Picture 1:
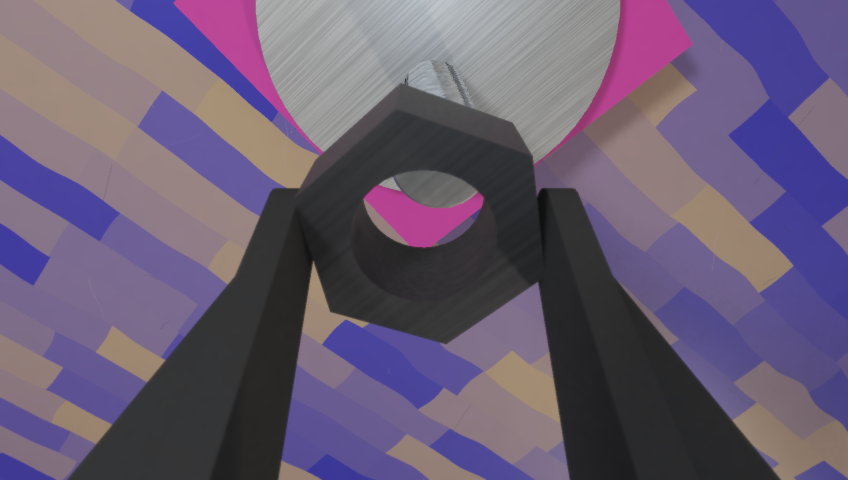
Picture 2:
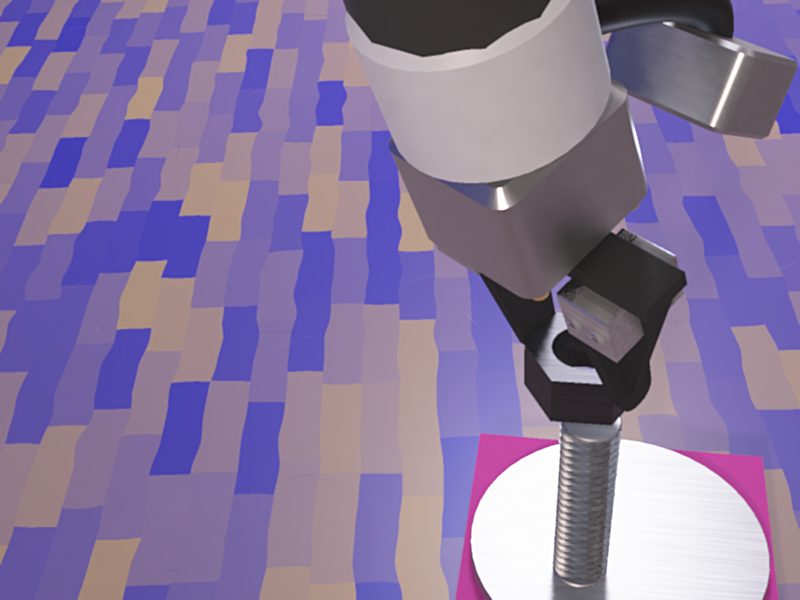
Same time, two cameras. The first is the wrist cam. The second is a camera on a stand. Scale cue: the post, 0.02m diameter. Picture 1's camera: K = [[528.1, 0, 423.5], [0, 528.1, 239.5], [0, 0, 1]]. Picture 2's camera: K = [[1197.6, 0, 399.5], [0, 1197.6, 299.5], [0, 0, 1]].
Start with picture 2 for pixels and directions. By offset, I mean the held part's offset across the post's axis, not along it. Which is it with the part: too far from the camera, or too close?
Too far from the camera, 0.7 mm.

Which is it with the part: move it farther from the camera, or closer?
Move it closer to the camera, 0.7 mm.

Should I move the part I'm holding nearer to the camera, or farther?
I should move it nearer.

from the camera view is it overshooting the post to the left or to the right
to the left
